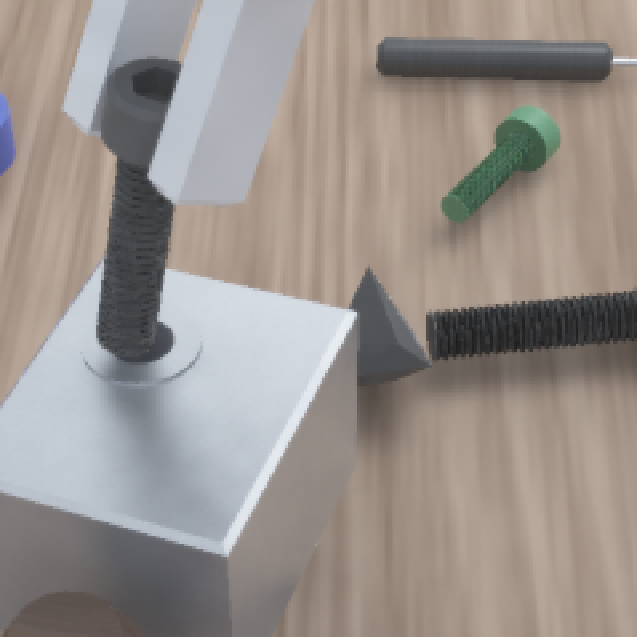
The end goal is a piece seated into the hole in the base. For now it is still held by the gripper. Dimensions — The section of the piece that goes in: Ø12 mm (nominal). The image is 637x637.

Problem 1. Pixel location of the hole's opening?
(141, 341)

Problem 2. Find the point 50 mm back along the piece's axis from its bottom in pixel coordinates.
(153, 130)

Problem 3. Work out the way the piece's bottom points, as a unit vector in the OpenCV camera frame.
[-0.09, 0.66, 0.74]

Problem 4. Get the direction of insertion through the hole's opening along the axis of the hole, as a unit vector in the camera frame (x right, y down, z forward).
[0.10, 0.68, 0.73]

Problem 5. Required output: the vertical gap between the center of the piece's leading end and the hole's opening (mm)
4.0 mm

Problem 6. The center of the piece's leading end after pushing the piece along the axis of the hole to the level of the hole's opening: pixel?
(126, 352)

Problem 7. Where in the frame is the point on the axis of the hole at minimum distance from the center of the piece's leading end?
(140, 326)

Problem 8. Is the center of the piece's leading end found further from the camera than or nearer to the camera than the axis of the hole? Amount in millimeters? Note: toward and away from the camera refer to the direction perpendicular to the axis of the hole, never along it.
Nearer, 2.9 mm

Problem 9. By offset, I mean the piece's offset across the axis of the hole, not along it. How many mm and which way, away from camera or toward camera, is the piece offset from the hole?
2.9 mm toward the camera.

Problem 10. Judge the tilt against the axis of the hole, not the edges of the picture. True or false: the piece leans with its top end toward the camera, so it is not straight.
True

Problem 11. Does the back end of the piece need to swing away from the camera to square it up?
Yes
